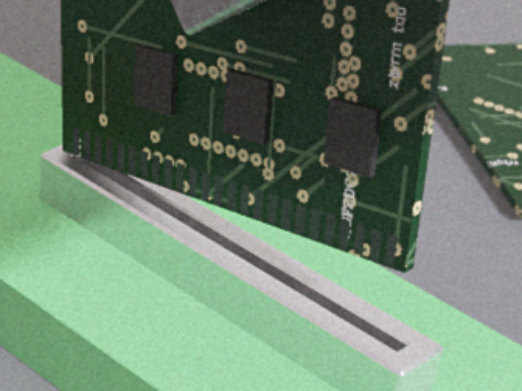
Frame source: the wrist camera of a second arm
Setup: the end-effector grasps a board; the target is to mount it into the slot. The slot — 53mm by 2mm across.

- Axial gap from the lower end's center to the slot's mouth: 4.3 mm
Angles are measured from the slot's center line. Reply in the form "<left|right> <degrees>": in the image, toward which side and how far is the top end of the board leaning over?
left 5
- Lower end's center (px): [220, 205]
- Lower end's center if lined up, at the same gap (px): [229, 210]
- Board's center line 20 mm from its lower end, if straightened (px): [243, 51]
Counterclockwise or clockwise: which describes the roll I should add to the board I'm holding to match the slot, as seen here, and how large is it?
Clockwise, 2°.
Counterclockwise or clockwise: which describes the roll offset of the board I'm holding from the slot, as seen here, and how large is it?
Counterclockwise, 2°.
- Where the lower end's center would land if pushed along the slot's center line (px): [215, 235]
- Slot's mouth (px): [224, 240]
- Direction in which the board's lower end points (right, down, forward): [0.04, 0.85, 0.53]
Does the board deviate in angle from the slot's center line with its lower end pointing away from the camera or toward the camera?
Toward
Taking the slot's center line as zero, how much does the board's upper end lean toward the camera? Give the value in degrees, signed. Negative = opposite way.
-9
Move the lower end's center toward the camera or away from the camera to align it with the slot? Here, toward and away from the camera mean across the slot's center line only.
Toward
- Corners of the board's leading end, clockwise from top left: [65, 153], [74, 150], [407, 268], [399, 272]
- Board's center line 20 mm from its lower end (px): [228, 40]
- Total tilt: 10 deg
